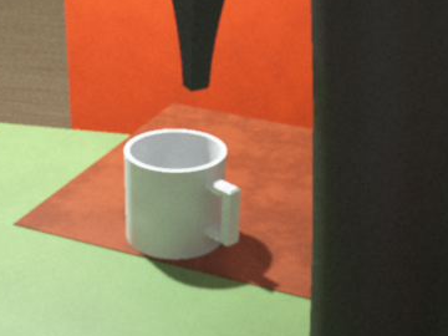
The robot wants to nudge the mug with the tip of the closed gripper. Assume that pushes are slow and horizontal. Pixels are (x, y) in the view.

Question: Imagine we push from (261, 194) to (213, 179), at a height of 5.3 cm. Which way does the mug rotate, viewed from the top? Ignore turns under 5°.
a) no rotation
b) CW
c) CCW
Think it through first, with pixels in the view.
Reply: In the view, it goes mostly left.
The center of mass is at (179, 202). Projected to the push's height, it's at (179, 182).
The push's line passes above the center of mass.
Pushing left, above the center of mass, turns it counterclockwise.
Answer: c
